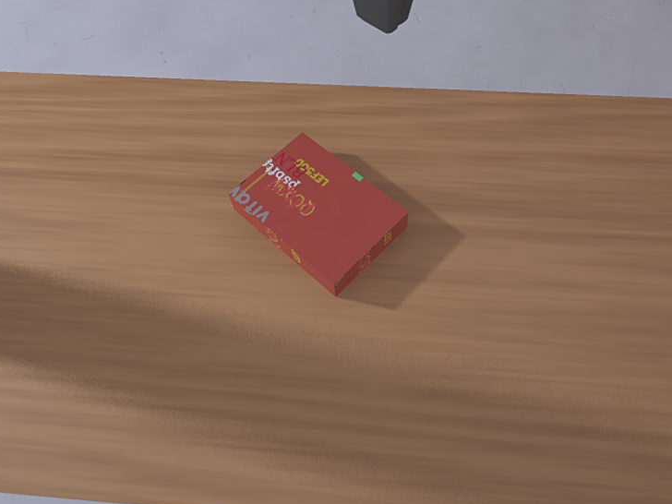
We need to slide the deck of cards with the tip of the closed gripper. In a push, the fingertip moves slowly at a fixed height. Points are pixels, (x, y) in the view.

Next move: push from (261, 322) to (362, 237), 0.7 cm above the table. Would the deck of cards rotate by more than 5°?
Yes.
